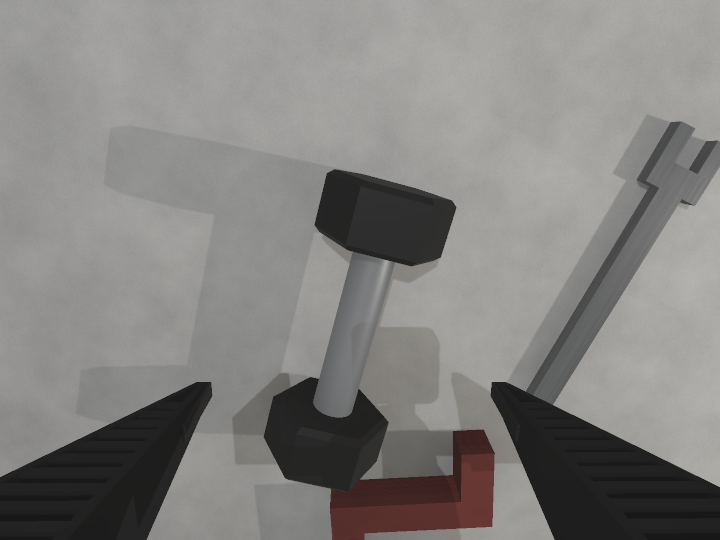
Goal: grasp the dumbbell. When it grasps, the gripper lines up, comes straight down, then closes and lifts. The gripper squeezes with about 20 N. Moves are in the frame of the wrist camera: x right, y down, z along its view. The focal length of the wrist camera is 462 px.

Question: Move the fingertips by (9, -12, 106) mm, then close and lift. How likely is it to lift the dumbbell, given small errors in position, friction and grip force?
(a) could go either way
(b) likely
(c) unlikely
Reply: a

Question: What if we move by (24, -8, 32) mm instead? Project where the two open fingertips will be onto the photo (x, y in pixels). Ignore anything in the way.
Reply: (297, 349) and (528, 350)

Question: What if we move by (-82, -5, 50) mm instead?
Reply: (64, 348) and (276, 348)

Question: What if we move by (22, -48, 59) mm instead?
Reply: (300, 253) and (502, 254)
